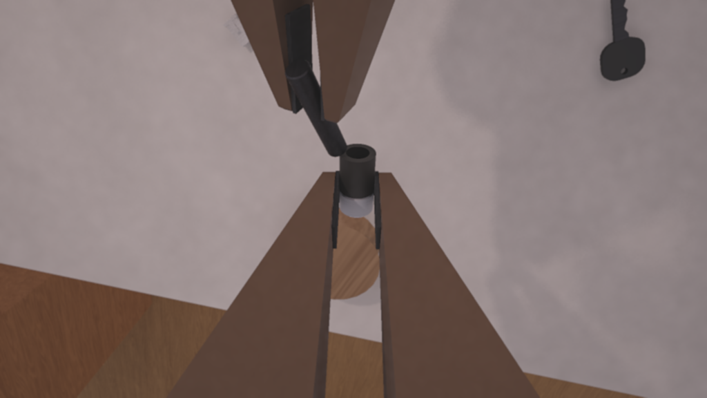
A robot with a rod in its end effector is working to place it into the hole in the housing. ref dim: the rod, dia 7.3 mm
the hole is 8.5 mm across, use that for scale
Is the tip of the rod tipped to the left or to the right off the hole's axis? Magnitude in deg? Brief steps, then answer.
Tip at [337, 148]
30 mm back along its center line: [306, 87]
If it were straight, that would be at [336, 62]
The difference has a component of 28.2 px to the left
At about 3.4 px/mm, that's 28.2 / 3.4 = 8.3 mm
Its back end leans asin(8.3 / 30) = 16° that way, so its tip points to the right
=> right, 16°

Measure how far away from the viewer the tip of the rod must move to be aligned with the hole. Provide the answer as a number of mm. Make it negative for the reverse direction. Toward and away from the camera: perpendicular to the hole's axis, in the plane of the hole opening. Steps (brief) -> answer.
Tip at [337, 148], hole at [357, 152]
Gap along the axis ≈ 1.7 mm
Pushed straight in, it lands at [337, 153]
Its miss has a component of 0.8 px toward the viewer
Scale that way ≈ 1.44 px/mm
Offset = 0.8 / 1.44 = 0.6 mm
=> 0.6

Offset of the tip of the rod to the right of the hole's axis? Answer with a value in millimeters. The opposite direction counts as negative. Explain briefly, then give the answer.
Tip at [337, 148], hole at [357, 152]
Gap along the axis ≈ 1.7 mm
Pushed straight in, it lands at [337, 153]
Its miss has a component of 20.3 px to the left
Scale that way ≈ 2.83 px/mm
Offset = 20.3 / 2.83 = 7.2 mm
=> -7.2

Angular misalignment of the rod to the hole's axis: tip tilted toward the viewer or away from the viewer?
away
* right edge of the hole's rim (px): [369, 152]
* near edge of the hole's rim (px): [358, 158]
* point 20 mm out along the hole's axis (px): [359, 98]
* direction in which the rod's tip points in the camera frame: [0.26, 0.47, 0.84]
